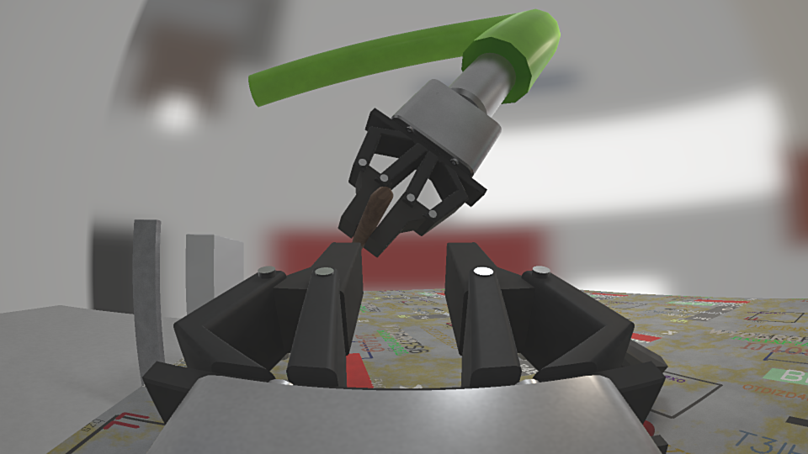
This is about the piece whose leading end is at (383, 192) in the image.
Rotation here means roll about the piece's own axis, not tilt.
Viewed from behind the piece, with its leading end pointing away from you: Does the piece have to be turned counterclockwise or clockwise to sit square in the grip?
clockwise
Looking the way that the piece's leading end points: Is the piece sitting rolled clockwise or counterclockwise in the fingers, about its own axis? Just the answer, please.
counterclockwise
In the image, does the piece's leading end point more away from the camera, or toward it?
toward
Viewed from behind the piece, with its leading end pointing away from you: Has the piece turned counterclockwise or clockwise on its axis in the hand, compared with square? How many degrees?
counterclockwise, 9 degrees
